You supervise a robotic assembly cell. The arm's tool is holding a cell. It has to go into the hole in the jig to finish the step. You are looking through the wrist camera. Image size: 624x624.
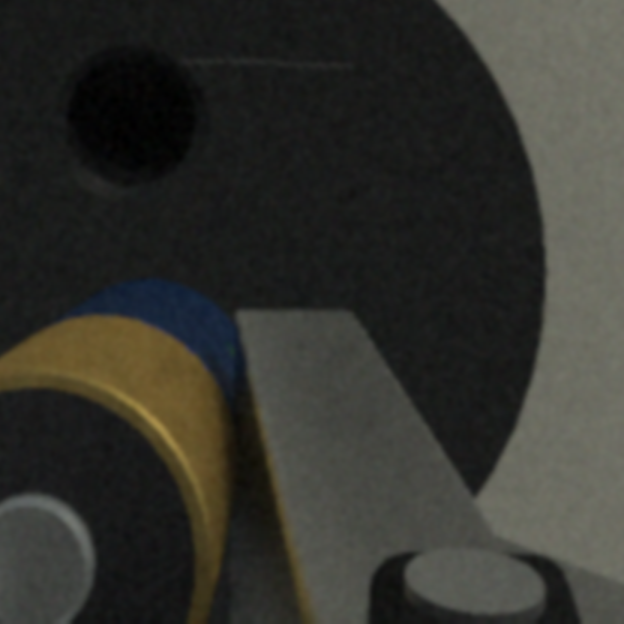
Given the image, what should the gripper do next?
Tilt the cell's back end 7° right and 13° down in the image, pivoting on its tip. Then slide it straight in.
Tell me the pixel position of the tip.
(150, 389)
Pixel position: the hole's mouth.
(131, 123)
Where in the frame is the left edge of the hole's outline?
(65, 123)
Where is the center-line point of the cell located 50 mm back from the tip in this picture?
(33, 559)
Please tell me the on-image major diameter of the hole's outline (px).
131 px
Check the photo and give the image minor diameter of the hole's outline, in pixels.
130 px
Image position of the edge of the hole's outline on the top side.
(131, 57)
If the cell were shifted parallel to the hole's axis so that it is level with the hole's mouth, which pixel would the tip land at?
(130, 120)
